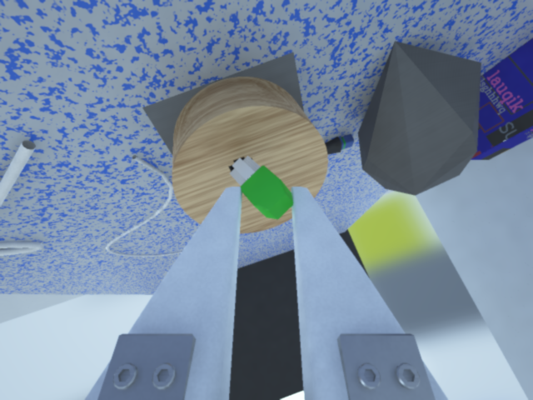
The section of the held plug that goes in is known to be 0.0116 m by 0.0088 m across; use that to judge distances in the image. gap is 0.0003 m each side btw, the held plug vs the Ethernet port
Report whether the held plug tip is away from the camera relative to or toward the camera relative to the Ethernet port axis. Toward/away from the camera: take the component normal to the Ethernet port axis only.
Toward

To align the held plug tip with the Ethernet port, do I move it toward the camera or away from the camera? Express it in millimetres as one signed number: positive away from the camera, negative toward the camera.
4.5

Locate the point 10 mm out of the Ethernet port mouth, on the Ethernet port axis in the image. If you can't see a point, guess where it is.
[245, 180]

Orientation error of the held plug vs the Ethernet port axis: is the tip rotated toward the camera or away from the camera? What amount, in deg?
Away, 4°

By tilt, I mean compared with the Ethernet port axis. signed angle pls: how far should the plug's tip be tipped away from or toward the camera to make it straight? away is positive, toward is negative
-4°

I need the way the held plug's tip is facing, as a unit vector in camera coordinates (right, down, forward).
[-0.49, -0.50, 0.71]

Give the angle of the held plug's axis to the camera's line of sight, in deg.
36°

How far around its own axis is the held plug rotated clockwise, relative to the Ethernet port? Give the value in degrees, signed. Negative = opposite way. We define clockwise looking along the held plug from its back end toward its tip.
-17

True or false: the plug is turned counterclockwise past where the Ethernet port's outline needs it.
True

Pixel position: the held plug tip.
[242, 168]

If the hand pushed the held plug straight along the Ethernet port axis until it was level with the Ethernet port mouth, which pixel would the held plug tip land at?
[240, 160]

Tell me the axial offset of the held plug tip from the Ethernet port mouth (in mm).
6.7 mm

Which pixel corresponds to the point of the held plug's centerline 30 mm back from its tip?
[275, 201]

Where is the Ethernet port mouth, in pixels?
[242, 167]

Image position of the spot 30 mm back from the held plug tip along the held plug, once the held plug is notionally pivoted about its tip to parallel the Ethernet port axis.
[255, 214]

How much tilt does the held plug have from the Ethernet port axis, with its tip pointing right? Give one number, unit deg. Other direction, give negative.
-17
